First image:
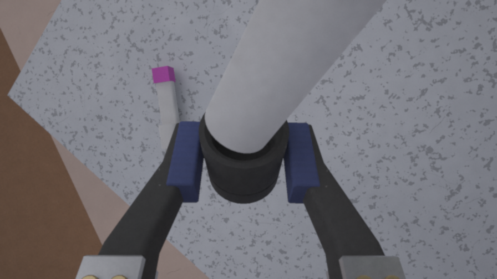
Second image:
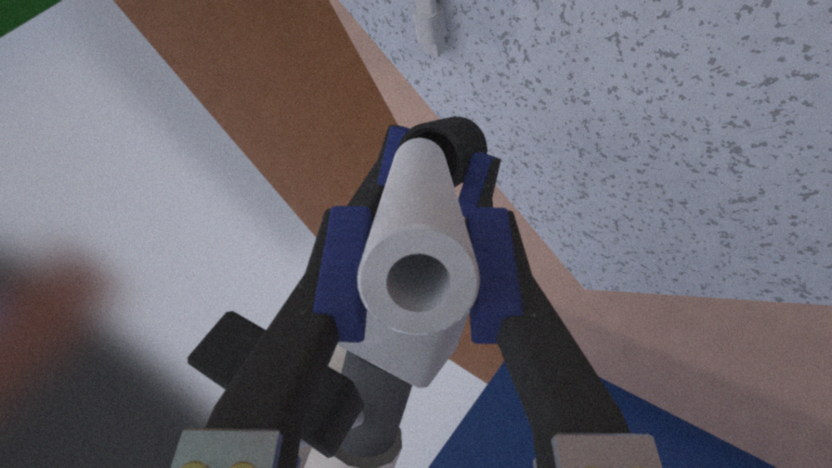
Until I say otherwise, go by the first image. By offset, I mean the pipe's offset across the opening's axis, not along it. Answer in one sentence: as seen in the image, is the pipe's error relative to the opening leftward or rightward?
Its error is leftward.
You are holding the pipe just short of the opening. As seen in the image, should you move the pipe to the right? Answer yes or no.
Yes
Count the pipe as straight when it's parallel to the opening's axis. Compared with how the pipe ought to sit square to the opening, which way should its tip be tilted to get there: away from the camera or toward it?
Away from the camera
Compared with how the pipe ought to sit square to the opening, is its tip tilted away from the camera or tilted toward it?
Toward it
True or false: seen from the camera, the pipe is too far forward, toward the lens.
True
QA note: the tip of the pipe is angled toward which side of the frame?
Left
